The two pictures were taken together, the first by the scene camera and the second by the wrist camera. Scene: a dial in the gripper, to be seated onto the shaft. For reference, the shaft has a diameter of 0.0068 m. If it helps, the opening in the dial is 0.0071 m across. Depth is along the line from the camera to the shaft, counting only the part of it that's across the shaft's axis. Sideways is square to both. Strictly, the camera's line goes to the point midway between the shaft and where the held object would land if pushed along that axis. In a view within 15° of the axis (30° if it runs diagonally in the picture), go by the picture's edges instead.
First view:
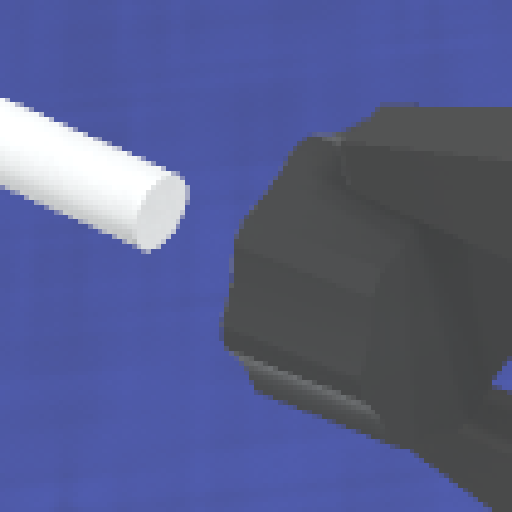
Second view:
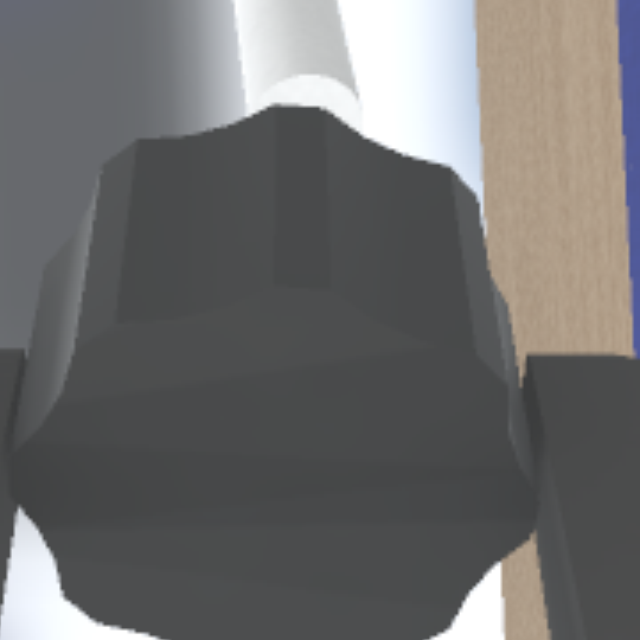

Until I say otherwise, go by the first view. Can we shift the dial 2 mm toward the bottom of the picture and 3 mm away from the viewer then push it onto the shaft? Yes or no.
No. Tilt the dial's tail end 2° toward the bottom of the picture and 4° away from the viewer, pivoting on its leading end. Then make that move, and guide it straight on.
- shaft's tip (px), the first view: (161, 212)
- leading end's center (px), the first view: (314, 256)
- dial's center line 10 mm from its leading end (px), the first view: (409, 292)
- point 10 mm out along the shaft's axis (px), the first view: (254, 253)
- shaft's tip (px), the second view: (306, 124)
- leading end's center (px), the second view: (274, 299)
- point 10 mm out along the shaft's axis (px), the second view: (322, 220)
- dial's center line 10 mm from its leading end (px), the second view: (273, 430)
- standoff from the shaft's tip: 17 mm
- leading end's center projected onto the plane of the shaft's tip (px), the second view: (252, 128)
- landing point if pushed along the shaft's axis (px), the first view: (155, 186)
